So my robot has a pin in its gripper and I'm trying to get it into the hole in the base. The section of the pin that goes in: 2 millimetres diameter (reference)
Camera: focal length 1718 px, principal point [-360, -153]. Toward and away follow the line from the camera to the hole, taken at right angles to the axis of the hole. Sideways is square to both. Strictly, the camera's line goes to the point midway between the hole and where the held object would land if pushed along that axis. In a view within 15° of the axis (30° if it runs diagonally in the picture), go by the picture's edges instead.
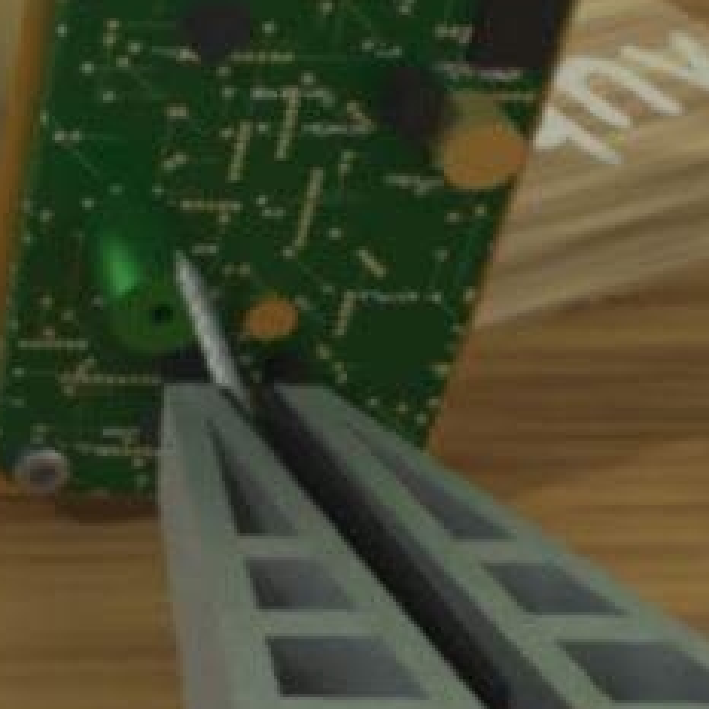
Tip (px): [179, 251]
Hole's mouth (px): [162, 314]
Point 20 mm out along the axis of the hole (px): [224, 481]
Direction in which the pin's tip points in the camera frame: [0.00, -0.52, 0.85]
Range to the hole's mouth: 17.7 cm
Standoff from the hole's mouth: 1.7 mm
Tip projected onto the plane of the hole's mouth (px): [174, 239]
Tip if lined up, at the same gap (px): [166, 327]
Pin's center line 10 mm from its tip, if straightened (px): [211, 329]
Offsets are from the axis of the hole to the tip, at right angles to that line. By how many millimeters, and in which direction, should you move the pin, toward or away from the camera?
8.4 mm away from the camera
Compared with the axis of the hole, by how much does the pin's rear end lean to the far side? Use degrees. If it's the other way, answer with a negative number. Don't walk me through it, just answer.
+3
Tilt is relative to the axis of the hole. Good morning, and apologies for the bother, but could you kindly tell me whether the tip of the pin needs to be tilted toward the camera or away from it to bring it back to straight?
Away
